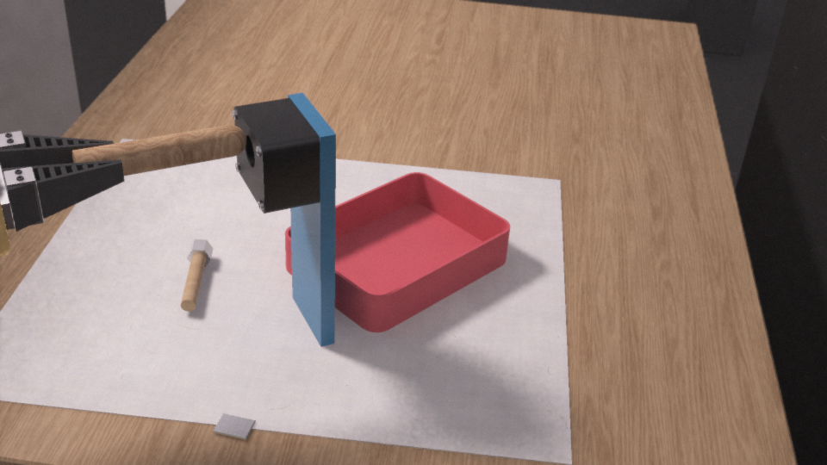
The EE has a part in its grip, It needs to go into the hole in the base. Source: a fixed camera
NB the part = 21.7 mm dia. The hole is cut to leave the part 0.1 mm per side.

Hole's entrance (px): (249, 151)
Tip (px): (245, 138)
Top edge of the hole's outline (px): (246, 135)
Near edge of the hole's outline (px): (253, 150)
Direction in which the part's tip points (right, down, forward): [0.91, -0.20, 0.37]
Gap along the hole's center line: 1 mm
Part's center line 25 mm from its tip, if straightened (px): (209, 144)
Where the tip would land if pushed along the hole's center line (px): (247, 138)
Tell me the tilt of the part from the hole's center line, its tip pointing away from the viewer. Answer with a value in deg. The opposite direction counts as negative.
0
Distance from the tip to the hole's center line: 9 mm
